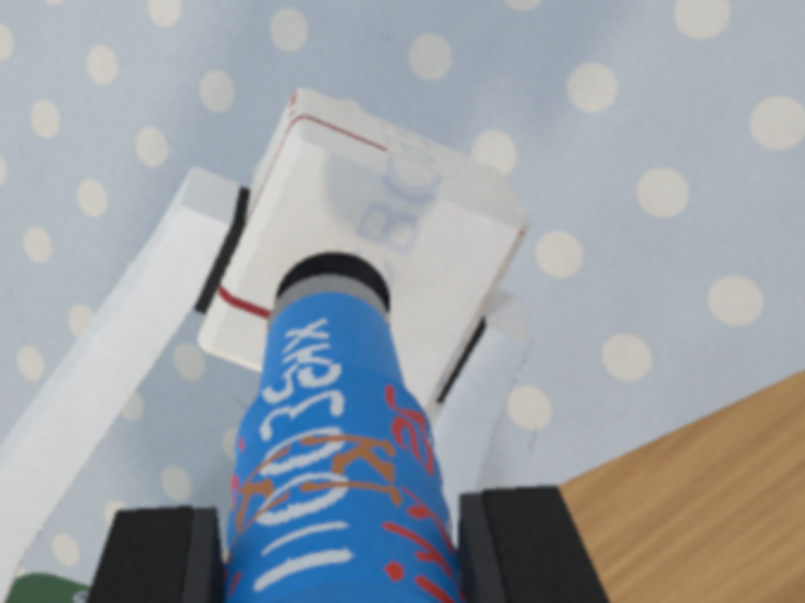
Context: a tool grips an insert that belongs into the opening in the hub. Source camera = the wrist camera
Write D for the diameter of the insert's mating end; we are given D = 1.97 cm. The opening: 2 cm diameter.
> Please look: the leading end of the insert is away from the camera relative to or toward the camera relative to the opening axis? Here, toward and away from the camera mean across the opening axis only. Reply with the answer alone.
Toward
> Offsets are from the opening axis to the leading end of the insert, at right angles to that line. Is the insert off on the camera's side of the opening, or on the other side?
the camera's side
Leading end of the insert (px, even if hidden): [328, 328]
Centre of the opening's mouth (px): [332, 304]
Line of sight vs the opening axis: 26°
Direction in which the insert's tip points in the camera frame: [-0.04, -0.34, 0.94]
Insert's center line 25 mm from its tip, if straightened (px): [333, 414]
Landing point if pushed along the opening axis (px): [326, 296]
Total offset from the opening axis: 2.0 mm
